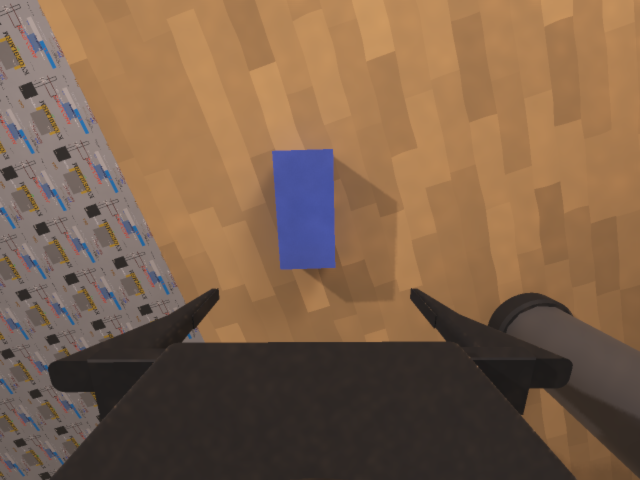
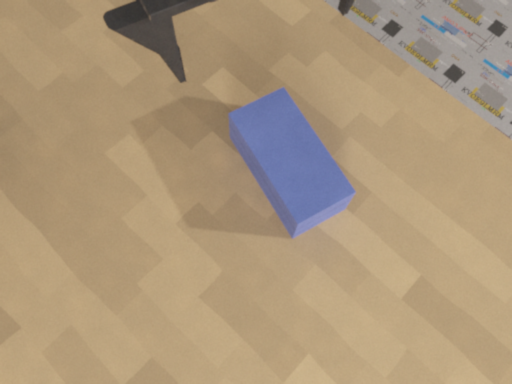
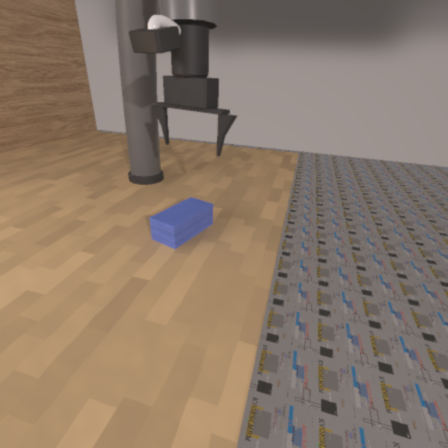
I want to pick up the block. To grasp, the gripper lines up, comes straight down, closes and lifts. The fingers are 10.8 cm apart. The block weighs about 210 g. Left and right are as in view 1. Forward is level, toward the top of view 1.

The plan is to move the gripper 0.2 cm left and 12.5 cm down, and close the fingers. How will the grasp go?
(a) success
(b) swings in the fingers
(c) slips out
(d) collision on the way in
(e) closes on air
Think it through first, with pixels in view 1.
Open fingertips: (262, 241) and (365, 242)
Their height above the table: 1.3 cm
Way in: clear.
The fingers overlap it by 2.9 cm from their tips.
Width at the pads: 5.2 cm
Once gripped, the pads press on it about 5° from head-on.
Weight: about 210 g
Center of mass: (306, 209), 3.5 cm horizontally from the middle of where it's gripped
The pads can hold that.
Answer: a

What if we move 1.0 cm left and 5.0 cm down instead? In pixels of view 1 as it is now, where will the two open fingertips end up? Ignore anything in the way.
(230, 264) and (373, 265)

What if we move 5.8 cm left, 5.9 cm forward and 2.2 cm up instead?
(48, 186) and (304, 188)

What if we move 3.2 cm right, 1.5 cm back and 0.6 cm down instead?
(278, 312) and (457, 312)

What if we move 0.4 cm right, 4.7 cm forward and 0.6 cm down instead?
(223, 209) and (421, 209)

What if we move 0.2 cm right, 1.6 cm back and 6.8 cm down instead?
(252, 276) and (381, 276)

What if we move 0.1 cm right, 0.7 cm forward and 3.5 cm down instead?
(238, 261) and (393, 261)

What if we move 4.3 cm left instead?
(140, 294) and (333, 293)

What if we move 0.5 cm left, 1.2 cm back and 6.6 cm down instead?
(243, 272) and (374, 272)
